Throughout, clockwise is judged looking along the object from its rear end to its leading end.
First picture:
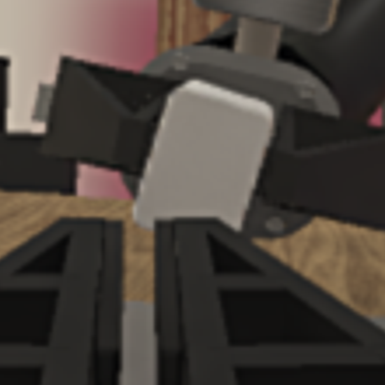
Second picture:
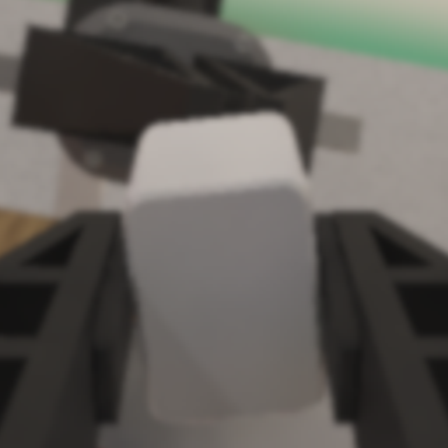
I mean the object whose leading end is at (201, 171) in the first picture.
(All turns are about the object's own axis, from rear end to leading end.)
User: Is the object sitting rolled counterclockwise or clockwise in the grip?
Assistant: counterclockwise
